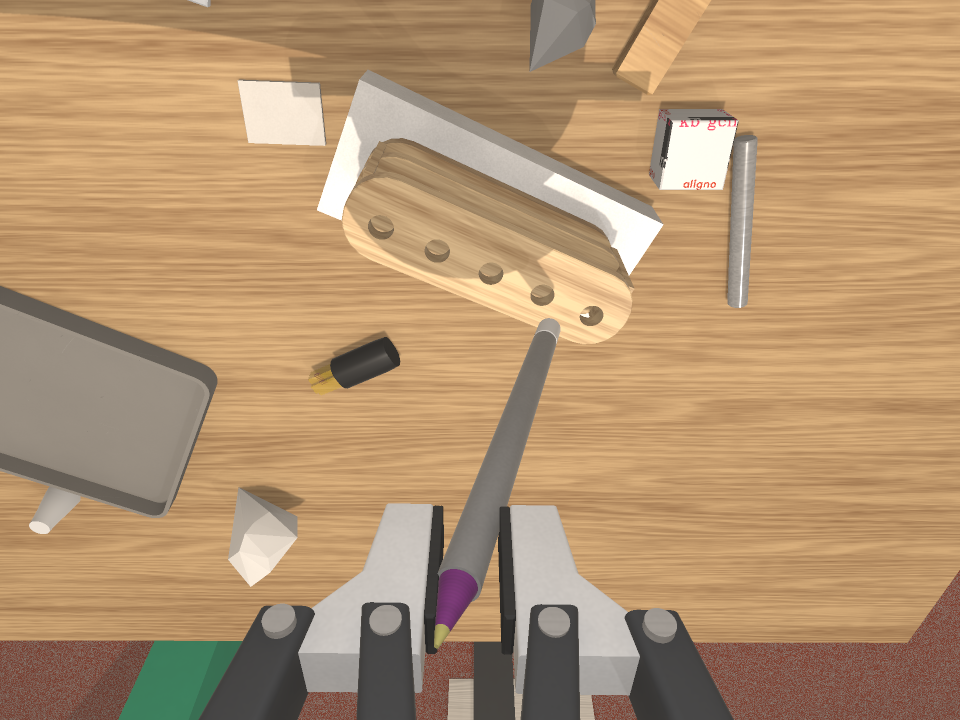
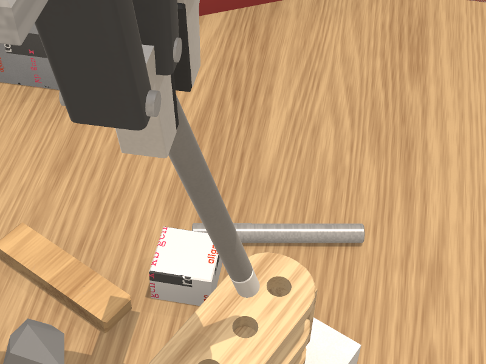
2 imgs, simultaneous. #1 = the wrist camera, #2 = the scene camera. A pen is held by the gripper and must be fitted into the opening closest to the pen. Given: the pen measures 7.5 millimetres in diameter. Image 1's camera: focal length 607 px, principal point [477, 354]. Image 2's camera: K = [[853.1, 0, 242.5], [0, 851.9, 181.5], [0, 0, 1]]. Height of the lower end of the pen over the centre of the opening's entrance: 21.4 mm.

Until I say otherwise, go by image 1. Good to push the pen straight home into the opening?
Not yet. Swing the pen's tail end 10.5 degrees right and 13.4 degrees to the far side, pivoting on its leading end. Then slide it straight in.
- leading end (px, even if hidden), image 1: [549, 327]
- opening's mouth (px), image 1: [542, 295]
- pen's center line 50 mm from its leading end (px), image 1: [525, 395]
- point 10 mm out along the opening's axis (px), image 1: [544, 309]
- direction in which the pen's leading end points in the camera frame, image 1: [0.23, -0.39, 0.89]
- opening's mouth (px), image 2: [245, 326]
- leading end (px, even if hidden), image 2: [248, 288]
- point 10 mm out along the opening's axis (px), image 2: [246, 309]
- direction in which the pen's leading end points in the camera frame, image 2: [0.20, 0.51, 0.84]
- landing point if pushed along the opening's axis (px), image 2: [246, 325]
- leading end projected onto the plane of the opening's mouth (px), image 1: [543, 296]
